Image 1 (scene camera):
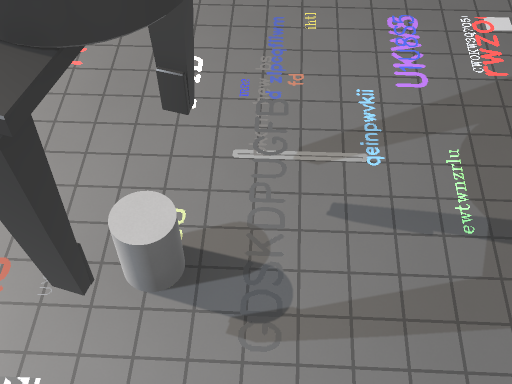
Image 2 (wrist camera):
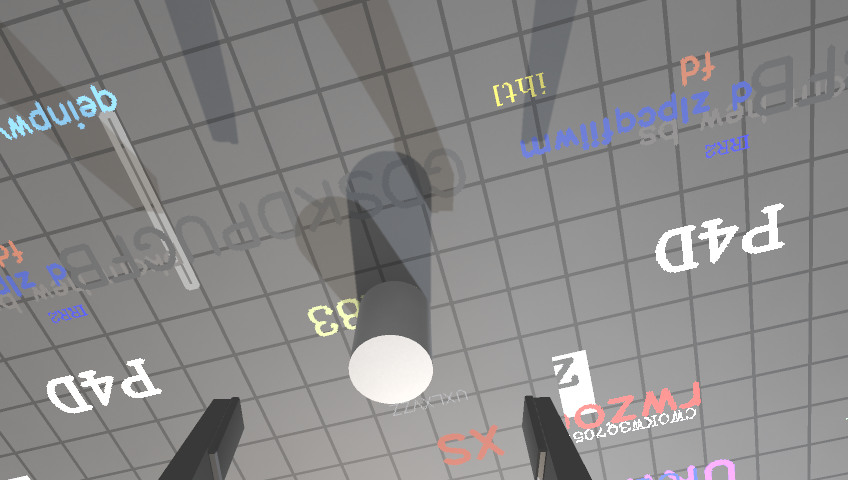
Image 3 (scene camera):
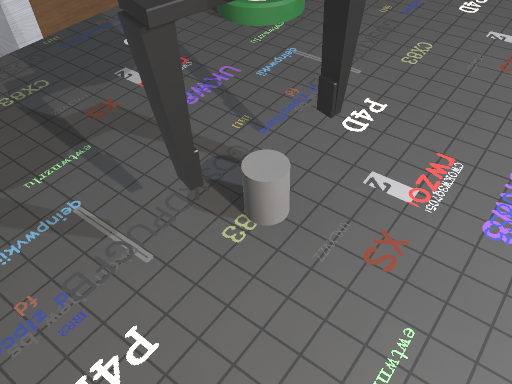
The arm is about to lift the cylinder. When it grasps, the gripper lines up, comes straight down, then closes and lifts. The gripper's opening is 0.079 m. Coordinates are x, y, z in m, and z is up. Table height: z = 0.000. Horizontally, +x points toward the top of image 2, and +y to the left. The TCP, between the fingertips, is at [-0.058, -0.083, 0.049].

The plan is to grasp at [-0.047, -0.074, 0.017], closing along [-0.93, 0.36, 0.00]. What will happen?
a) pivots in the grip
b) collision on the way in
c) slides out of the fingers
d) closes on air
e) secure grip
c
